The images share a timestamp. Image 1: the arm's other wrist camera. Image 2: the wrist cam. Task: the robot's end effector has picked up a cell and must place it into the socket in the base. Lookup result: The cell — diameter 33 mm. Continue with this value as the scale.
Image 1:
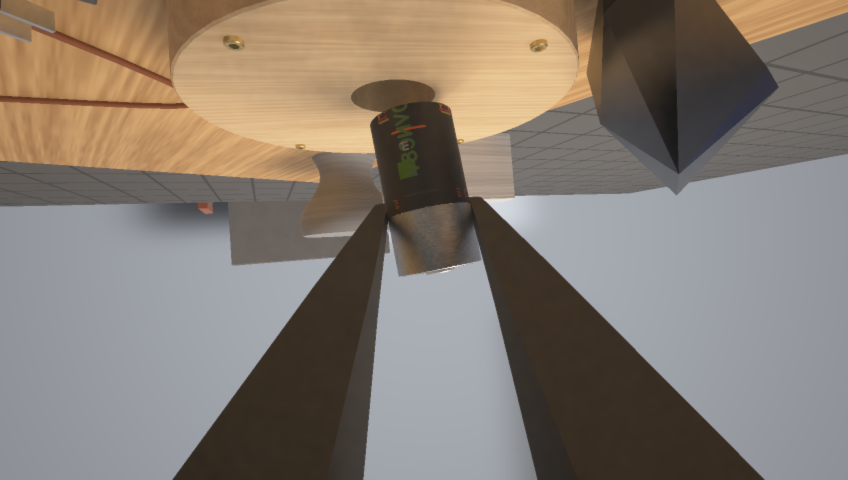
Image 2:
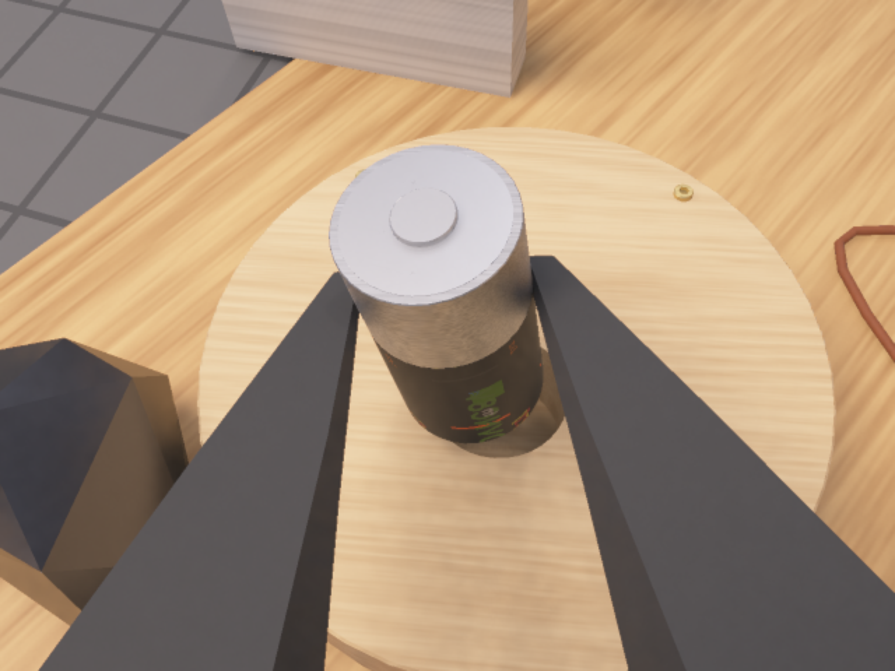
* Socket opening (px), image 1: [393, 97]
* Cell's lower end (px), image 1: [410, 119]
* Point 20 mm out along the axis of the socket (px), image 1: [397, 146]
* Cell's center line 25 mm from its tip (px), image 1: [422, 179]
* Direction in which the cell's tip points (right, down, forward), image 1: [-0.19, -0.98, 0.06]
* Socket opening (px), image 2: [498, 393]
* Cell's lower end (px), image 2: [472, 377]
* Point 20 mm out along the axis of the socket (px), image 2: [499, 351]
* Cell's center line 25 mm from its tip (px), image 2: [456, 324]
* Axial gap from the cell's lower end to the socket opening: 0.92 cm
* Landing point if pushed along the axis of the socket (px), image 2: [472, 395]
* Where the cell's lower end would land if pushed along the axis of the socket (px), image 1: [408, 96]
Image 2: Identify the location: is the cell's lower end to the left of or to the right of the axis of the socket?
Left
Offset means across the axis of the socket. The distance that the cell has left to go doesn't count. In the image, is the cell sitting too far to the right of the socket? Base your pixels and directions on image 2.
No
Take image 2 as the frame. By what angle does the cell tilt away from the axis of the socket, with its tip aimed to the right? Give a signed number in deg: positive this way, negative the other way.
6.7
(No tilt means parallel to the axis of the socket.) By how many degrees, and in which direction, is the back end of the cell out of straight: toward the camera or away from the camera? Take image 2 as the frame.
2.5°, toward the camera
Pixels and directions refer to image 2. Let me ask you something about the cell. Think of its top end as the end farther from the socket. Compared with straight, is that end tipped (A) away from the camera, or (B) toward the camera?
B
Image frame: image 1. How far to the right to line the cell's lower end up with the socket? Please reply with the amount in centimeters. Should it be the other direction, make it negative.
-0.62
